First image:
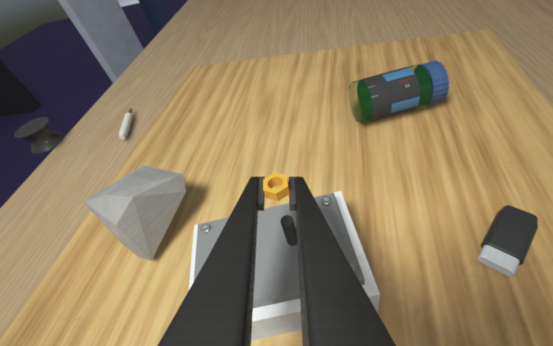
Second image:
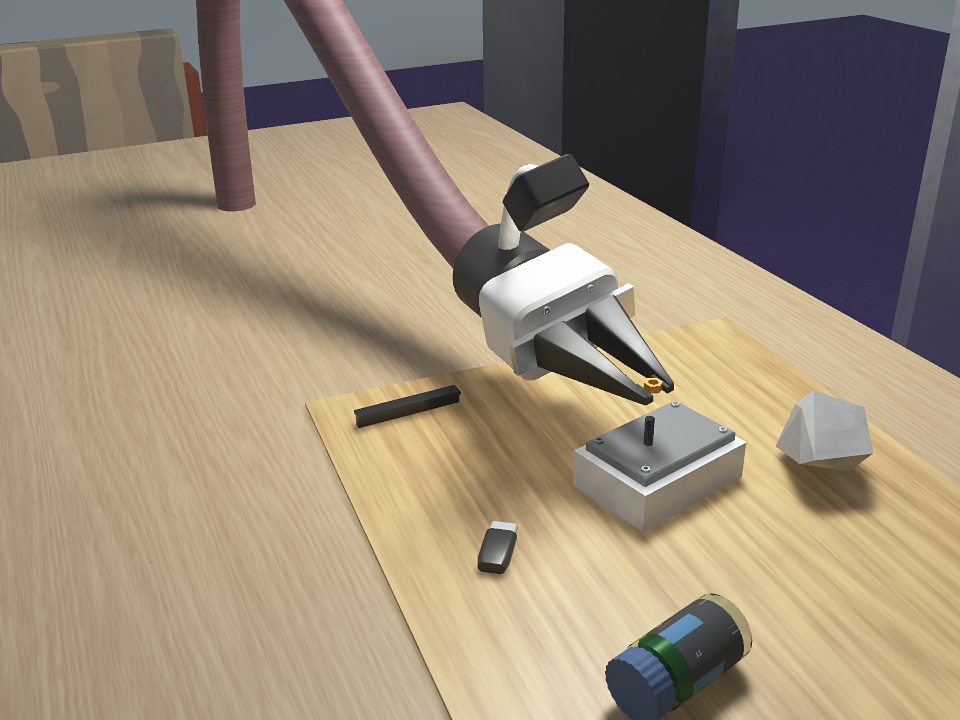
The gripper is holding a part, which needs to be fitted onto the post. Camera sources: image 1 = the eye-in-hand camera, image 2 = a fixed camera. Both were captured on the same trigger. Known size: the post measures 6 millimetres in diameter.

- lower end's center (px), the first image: (277, 191)
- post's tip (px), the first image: (286, 220)
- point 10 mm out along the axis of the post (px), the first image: (282, 206)
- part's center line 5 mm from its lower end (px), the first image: (275, 183)
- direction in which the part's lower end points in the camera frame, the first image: [0.19, 0.68, 0.71]
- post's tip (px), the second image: (649, 418)
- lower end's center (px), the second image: (652, 389)
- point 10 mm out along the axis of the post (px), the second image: (651, 403)
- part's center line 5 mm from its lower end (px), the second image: (653, 382)
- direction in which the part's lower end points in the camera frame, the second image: [0.02, 0.88, 0.48]
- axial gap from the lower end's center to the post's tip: 19.8 mm
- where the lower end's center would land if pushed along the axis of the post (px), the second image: (650, 418)
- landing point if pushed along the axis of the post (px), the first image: (286, 219)

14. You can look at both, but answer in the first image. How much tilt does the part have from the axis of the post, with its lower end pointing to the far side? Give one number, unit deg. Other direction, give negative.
0.0
